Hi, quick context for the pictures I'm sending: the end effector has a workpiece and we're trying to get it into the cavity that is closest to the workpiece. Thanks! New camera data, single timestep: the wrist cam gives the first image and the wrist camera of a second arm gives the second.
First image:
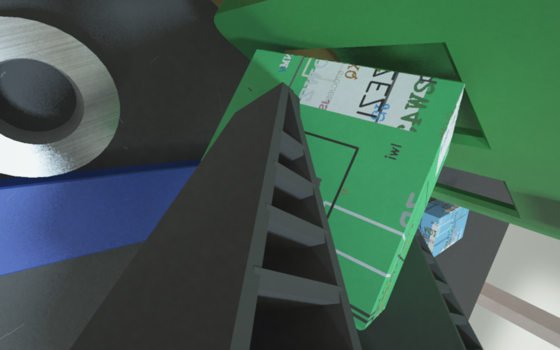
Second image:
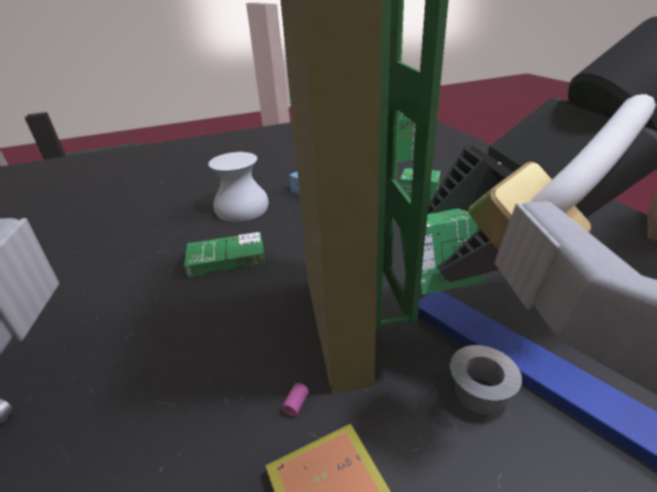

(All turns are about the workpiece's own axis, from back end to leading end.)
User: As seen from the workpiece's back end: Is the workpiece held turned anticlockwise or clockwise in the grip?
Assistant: clockwise
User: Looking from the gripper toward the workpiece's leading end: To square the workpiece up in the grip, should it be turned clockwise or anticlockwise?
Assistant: anticlockwise
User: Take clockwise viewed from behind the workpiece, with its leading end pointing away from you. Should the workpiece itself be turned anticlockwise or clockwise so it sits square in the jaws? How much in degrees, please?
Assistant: 19° anticlockwise
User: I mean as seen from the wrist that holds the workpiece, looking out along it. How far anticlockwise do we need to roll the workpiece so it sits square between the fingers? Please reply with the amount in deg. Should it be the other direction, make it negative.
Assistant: +19
